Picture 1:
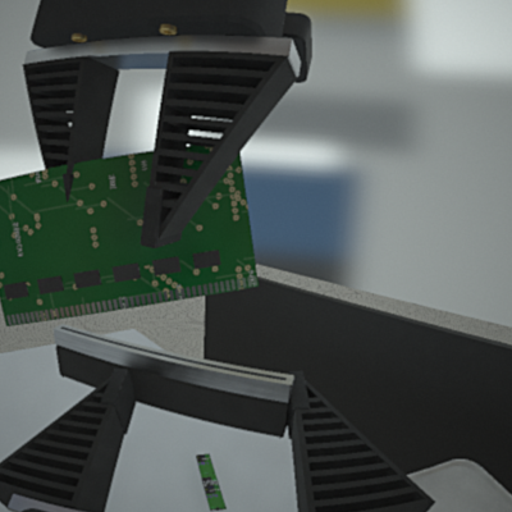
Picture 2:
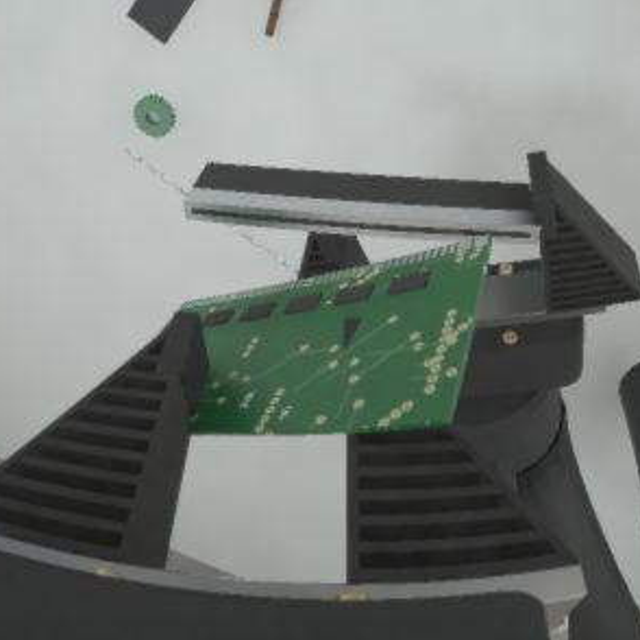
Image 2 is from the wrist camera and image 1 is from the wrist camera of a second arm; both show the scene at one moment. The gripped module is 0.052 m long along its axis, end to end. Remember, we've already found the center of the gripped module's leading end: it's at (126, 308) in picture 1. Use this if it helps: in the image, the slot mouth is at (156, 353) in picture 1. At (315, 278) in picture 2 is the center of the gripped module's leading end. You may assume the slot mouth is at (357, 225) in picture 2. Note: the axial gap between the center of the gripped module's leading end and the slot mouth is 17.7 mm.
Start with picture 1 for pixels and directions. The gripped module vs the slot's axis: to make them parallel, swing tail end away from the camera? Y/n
No

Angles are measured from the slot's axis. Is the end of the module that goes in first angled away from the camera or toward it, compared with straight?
toward

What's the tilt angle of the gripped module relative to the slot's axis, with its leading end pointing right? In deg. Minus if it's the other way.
10

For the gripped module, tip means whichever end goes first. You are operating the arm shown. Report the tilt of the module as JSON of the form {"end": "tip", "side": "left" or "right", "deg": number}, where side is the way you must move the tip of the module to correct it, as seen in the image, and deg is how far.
{"end": "tip", "side": "left", "deg": 10}

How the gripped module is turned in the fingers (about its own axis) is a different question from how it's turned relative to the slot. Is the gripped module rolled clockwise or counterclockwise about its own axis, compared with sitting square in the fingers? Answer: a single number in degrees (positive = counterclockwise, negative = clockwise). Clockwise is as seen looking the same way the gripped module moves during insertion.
28

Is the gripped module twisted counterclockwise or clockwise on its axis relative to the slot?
Counterclockwise
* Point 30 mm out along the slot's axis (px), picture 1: (155, 274)
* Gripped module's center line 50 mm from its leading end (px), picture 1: (104, 165)
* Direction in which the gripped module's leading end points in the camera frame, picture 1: [0.14, 0.98, 0.12]
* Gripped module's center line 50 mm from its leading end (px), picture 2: (227, 425)
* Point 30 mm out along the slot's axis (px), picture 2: (344, 299)
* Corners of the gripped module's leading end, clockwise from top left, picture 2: (190, 300), (480, 236), (483, 241), (193, 304)
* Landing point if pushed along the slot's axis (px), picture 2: (325, 237)
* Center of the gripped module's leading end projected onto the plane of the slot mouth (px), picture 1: (129, 353)

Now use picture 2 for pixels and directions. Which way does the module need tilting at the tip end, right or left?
Left
